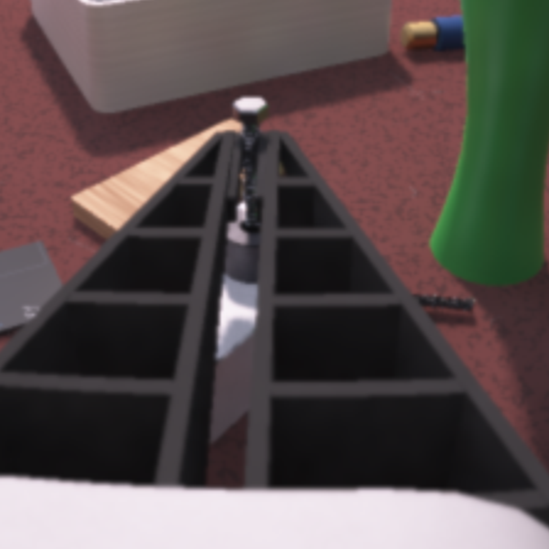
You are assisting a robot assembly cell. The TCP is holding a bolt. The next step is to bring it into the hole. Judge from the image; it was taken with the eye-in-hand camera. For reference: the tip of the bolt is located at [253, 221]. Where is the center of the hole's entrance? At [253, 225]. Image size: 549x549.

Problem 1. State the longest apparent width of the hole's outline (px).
25 px
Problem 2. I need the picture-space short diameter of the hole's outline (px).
15 px
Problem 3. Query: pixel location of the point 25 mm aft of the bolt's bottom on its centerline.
[250, 119]
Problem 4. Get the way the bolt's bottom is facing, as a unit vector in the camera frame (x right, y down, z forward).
[0.00, 0.89, 0.46]
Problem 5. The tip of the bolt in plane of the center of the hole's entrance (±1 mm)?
Yes
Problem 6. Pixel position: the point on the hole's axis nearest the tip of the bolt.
[253, 224]
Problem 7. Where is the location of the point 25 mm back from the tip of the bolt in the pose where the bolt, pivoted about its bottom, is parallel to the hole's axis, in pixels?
[252, 121]
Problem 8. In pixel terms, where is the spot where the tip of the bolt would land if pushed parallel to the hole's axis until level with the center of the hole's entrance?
[253, 222]
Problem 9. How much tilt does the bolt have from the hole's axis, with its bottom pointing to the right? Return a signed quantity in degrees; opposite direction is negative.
1
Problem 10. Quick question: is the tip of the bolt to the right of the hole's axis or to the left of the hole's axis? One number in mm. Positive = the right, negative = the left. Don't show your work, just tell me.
0.1
